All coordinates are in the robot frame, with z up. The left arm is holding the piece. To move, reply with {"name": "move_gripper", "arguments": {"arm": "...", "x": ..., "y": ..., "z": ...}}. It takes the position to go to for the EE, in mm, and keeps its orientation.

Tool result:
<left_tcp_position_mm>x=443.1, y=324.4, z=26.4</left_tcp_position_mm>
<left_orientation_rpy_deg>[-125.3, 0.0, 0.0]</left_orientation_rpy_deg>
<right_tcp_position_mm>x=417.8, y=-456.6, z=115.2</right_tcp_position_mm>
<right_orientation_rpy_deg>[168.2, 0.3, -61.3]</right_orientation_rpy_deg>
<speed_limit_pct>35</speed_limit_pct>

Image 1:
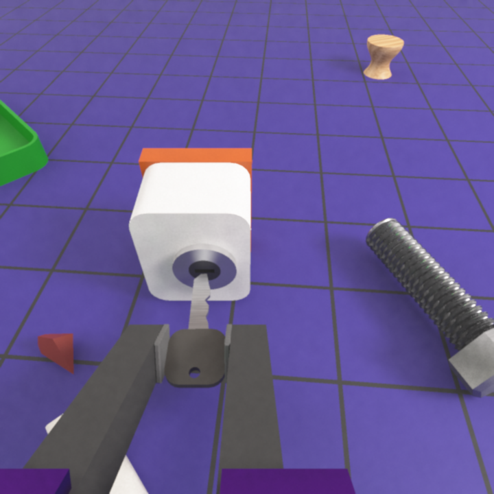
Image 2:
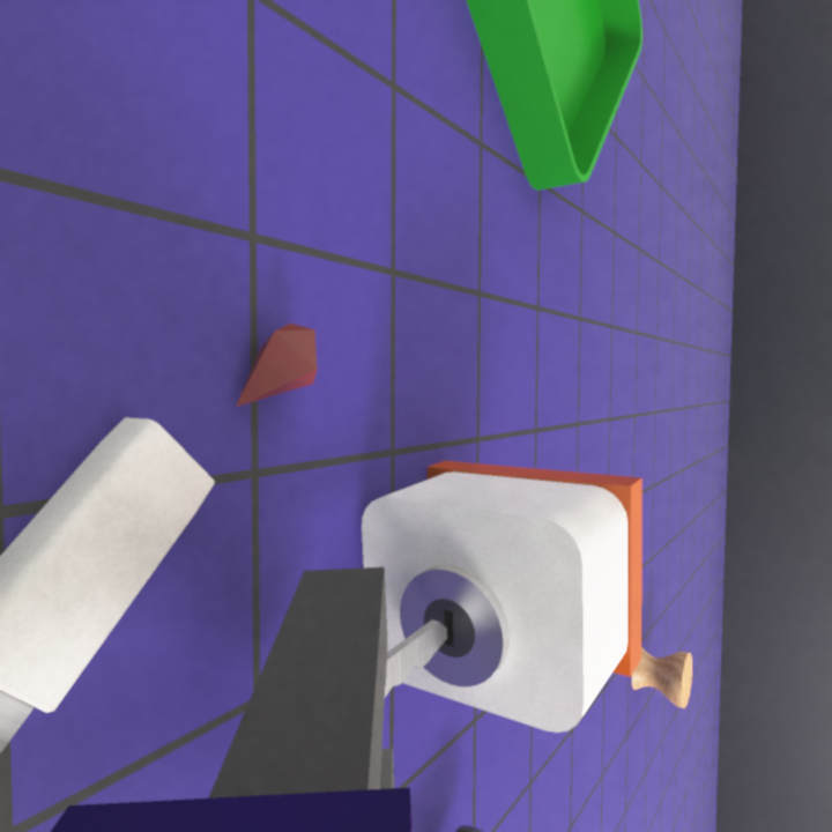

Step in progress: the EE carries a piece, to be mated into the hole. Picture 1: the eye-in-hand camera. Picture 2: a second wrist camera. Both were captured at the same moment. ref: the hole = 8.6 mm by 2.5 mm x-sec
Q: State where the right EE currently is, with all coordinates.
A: x=417.8, y=-456.6, z=115.2
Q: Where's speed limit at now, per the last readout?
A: 35%
